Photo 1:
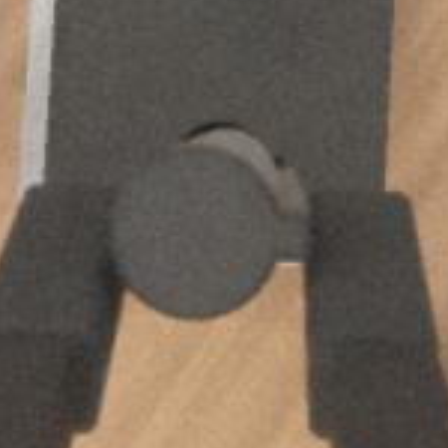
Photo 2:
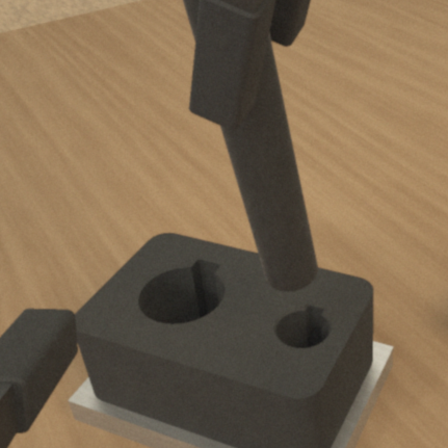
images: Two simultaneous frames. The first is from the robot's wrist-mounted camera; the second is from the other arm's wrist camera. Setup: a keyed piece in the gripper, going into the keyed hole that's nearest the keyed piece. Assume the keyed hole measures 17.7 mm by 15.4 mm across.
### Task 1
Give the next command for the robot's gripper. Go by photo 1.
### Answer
Tilt the keyed piece's back end 13° right, pivoting on its tip. Shift the keyed piece 4.0 mm right. Then guide it straight in.
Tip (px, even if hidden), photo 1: (226, 180)
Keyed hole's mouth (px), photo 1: (221, 171)
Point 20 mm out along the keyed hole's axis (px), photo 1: (249, 180)
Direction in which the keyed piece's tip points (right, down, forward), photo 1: [-0.02, 0.06, 1.00]
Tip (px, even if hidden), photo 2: (291, 271)
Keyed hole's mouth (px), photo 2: (302, 327)
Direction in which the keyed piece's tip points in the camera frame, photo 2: [0.14, 0.66, 0.73]
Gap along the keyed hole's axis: 23.3 mm
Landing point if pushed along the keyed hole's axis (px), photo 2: (296, 336)
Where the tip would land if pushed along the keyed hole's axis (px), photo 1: (196, 170)
